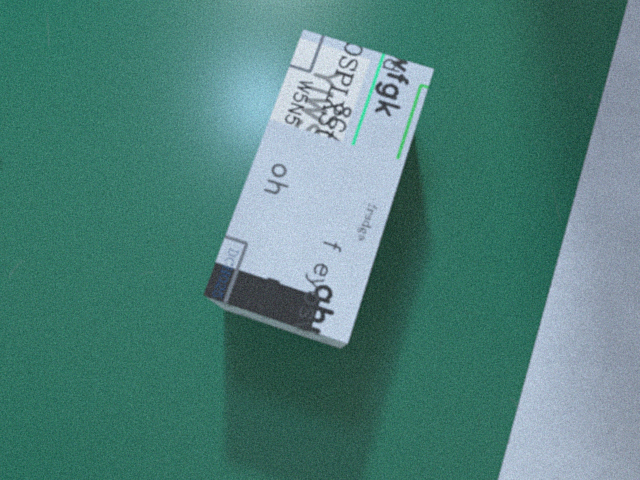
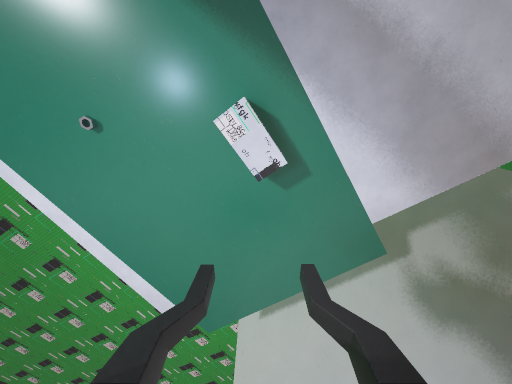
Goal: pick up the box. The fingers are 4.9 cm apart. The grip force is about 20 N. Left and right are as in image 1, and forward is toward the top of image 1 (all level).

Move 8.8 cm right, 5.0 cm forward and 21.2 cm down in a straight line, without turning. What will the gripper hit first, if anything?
The box
